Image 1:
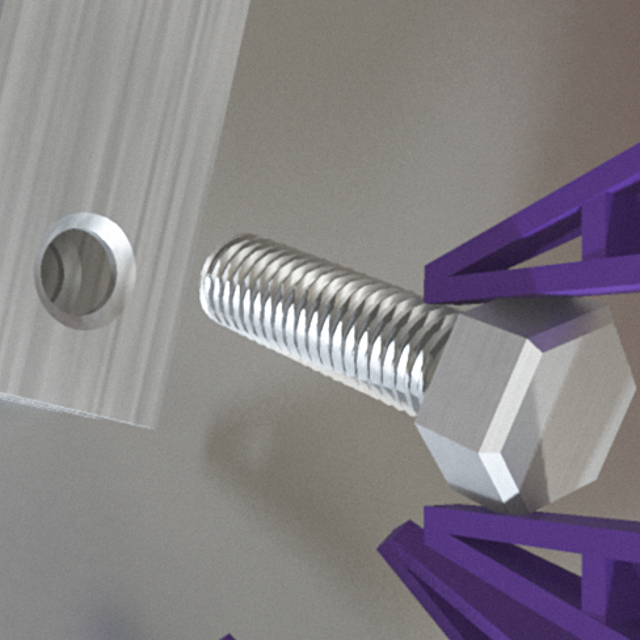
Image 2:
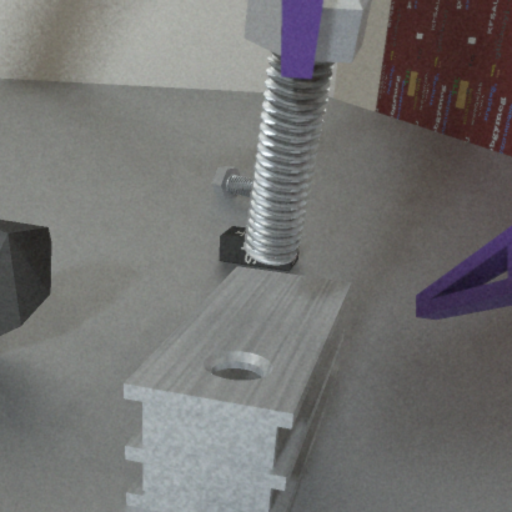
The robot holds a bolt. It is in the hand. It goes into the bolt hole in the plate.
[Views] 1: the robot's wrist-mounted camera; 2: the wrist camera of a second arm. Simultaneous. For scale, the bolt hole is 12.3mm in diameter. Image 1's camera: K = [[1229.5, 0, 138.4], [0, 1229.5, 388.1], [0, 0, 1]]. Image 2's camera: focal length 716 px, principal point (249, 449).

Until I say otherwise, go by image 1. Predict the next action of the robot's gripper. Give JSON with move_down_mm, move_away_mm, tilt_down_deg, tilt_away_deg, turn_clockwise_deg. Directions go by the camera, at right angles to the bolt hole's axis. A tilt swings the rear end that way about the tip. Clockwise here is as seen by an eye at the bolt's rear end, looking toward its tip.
{"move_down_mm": -1.1, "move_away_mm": -5.3, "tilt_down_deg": -15, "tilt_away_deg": -3, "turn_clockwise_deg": 0}
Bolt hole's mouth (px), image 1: (85, 271)
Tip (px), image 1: (234, 278)
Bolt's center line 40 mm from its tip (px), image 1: (488, 384)
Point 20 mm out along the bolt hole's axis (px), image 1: (165, 270)
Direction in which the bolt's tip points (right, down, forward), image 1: [-0.56, -0.33, 0.76]
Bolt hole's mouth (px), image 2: (238, 365)
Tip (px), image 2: (270, 250)
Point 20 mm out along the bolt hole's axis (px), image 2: (243, 281)
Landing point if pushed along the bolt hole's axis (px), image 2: (261, 368)
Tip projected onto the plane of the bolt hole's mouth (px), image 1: (119, 279)
